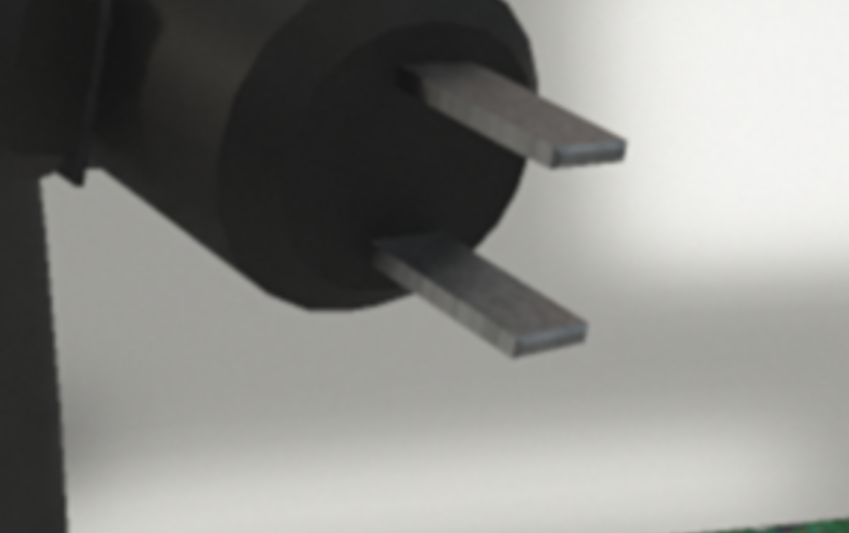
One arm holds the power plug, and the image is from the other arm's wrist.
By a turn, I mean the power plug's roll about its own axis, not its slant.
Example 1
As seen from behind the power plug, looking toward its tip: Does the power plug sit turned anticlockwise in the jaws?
No

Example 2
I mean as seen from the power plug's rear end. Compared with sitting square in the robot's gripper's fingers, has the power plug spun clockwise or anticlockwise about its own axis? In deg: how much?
5 degrees clockwise

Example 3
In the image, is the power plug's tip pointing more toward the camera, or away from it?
Toward
